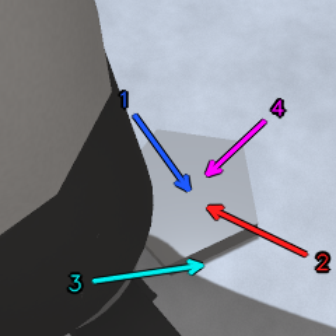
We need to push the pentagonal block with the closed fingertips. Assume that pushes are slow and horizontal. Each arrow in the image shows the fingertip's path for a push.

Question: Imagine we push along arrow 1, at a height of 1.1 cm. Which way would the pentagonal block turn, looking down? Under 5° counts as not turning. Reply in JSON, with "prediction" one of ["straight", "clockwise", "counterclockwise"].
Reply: {"prediction": "clockwise"}
